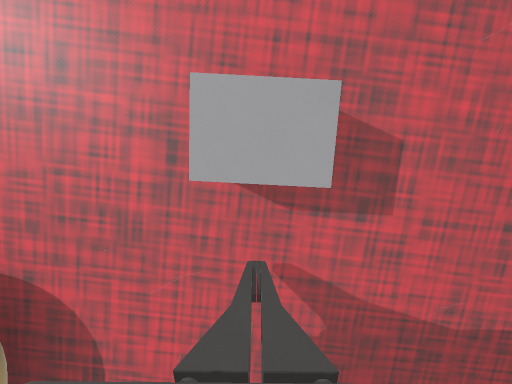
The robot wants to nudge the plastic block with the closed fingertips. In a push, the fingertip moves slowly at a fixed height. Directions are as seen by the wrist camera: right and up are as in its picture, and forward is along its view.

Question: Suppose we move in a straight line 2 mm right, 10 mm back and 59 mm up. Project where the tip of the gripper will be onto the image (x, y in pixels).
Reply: (261, 148)

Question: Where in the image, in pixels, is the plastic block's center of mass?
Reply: (261, 134)

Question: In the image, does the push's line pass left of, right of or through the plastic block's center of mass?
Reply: Through it

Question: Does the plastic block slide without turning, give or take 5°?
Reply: Yes.
